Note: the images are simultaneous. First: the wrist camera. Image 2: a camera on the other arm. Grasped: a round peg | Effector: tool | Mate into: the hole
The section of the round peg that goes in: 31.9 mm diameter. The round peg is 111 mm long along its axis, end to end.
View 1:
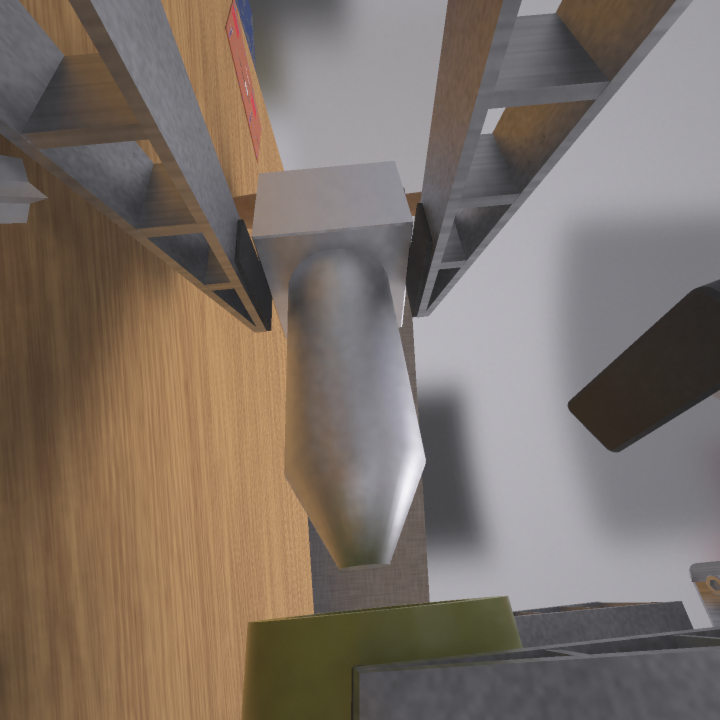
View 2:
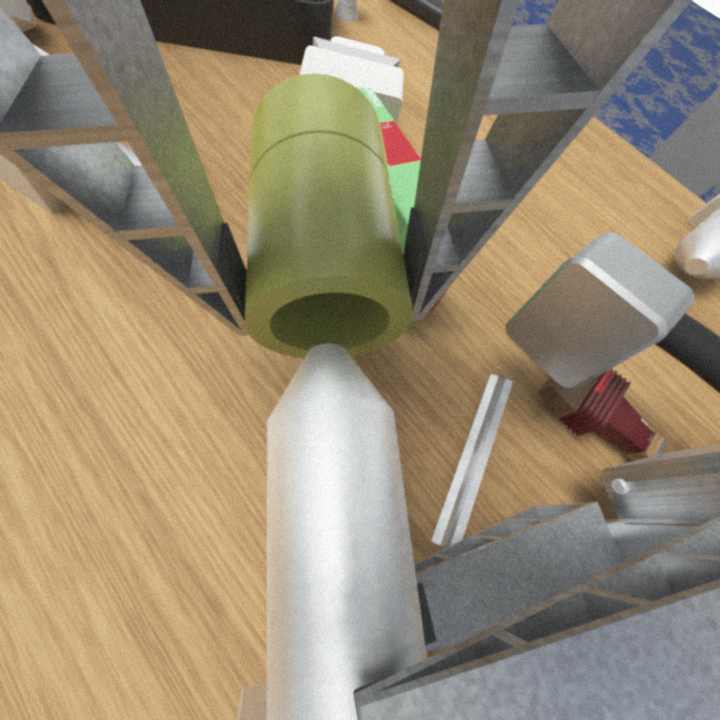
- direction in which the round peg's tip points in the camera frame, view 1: [0.09, 0.83, -0.56]
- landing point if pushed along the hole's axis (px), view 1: [368, 609]

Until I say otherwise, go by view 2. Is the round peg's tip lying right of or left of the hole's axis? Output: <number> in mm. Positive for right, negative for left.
-1.5

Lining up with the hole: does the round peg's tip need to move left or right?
right
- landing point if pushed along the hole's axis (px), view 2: [325, 329]
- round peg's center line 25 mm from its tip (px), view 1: [353, 446]
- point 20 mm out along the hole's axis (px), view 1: [366, 496]
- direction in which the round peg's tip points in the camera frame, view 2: [-0.09, -0.92, 0.37]
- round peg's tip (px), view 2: [326, 351]

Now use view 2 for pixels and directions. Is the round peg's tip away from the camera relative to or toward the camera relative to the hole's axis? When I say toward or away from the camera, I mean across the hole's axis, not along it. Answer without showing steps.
away

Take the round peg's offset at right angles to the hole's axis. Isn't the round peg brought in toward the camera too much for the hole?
No
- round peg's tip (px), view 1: [364, 567]
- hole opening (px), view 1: [377, 608]
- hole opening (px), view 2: [330, 326]
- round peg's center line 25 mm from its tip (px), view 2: [333, 442]
